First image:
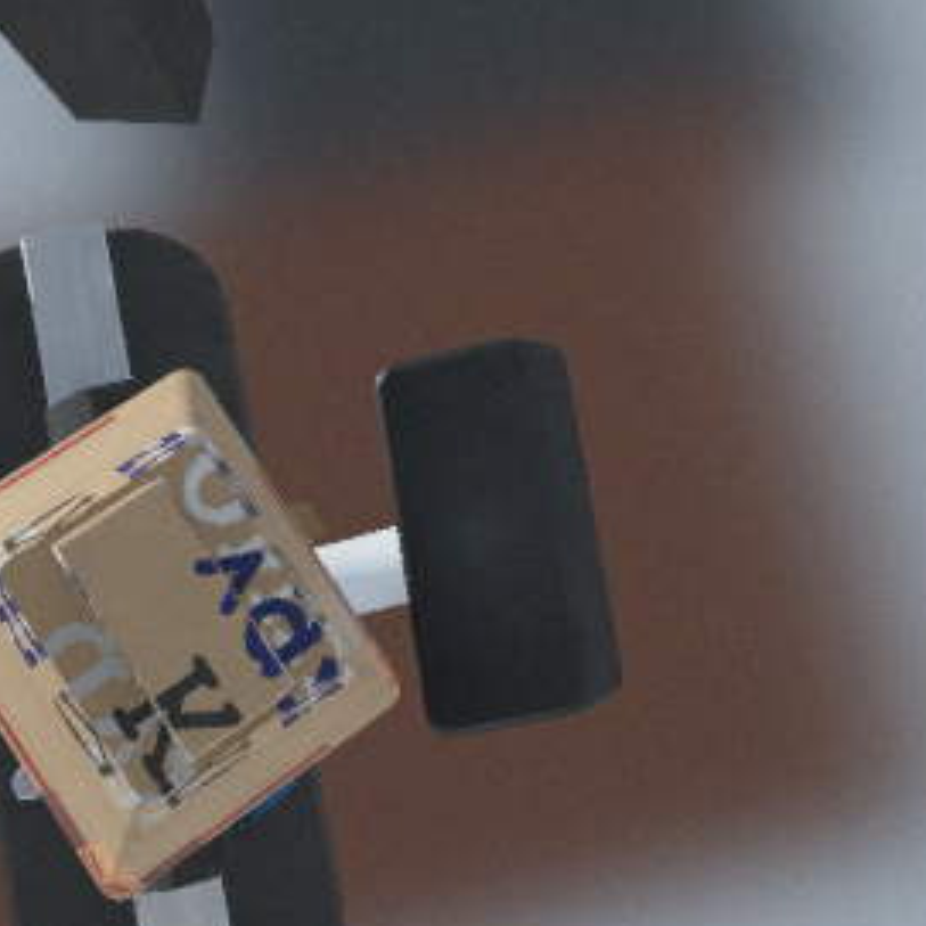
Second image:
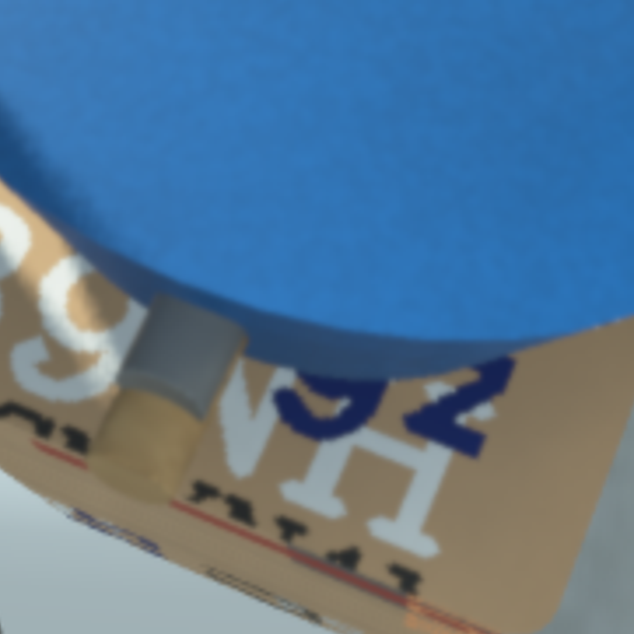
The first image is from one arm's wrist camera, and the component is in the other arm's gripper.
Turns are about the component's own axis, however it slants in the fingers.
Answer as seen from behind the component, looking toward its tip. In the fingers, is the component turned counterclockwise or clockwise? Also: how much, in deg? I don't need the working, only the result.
Clockwise, 22°
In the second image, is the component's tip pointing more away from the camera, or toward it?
Away
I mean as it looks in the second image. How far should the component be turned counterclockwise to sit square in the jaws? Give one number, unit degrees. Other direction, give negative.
+22
